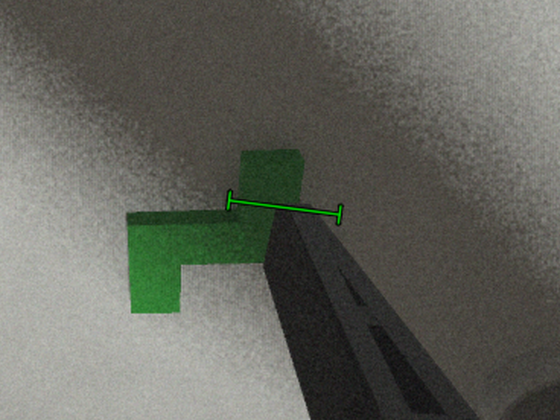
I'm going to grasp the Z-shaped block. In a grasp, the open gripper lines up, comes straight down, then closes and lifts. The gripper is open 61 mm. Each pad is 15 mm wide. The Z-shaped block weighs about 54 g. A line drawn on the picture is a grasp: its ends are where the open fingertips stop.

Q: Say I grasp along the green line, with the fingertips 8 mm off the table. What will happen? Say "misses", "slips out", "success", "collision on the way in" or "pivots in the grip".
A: success
